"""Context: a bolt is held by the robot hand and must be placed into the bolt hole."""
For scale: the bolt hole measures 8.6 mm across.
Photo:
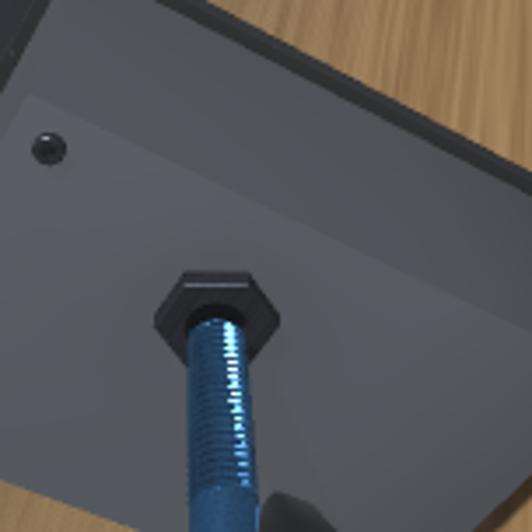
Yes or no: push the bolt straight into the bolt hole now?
Yes. It's lined up and straight, so guide it straight in.
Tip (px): [216, 340]
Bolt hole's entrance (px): [216, 328]
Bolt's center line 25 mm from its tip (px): [223, 500]
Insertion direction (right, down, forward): [-0.01, -0.48, 0.87]
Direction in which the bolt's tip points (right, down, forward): [-0.05, -0.50, 0.87]
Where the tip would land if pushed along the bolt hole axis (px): [216, 329]
